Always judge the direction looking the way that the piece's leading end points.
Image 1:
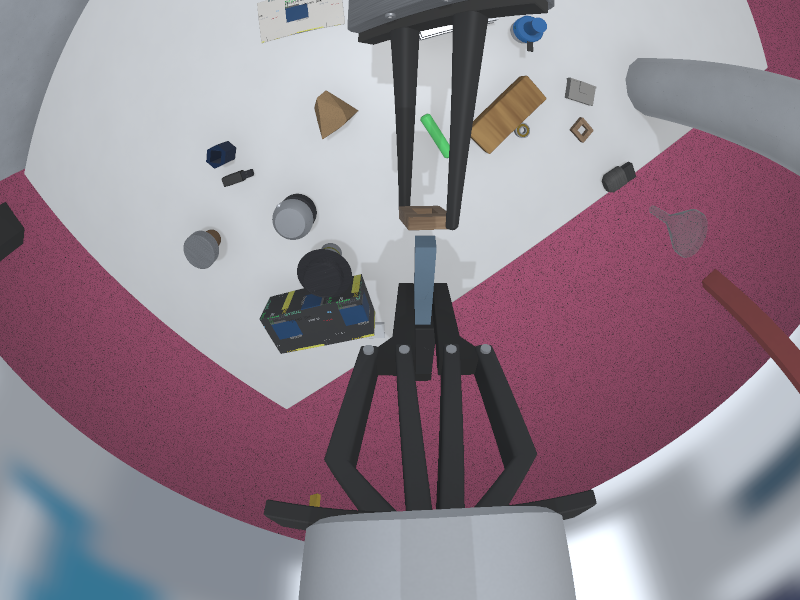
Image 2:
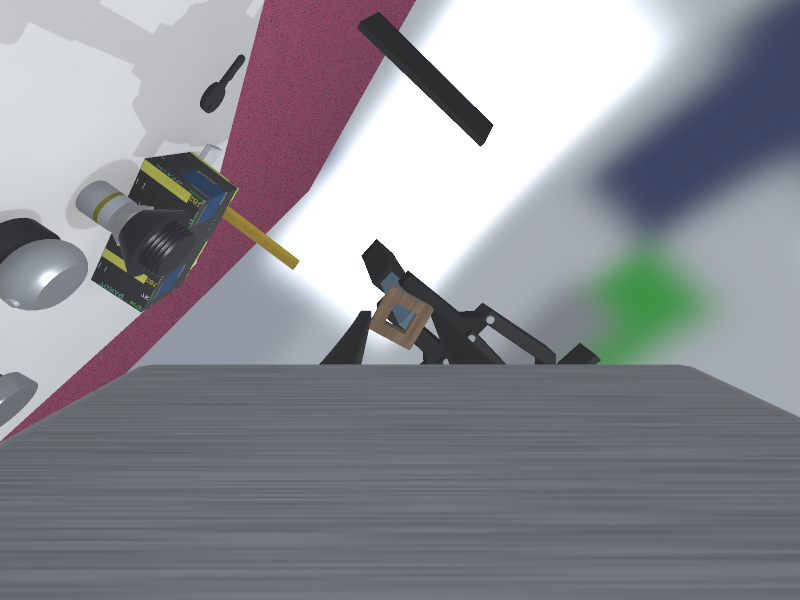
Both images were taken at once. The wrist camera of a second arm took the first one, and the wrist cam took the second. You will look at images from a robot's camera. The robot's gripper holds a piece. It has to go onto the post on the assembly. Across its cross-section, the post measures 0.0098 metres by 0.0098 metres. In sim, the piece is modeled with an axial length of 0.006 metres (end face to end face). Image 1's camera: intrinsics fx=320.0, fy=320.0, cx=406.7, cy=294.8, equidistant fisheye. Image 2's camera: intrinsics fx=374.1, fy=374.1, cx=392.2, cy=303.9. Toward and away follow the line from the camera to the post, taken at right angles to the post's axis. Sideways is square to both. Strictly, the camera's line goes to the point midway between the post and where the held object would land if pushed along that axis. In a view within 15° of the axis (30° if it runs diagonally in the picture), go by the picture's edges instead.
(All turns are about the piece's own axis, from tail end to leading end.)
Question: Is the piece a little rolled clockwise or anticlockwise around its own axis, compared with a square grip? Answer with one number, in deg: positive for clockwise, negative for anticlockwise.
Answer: +29
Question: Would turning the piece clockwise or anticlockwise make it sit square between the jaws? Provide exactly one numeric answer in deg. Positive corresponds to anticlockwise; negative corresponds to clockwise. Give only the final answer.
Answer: +29
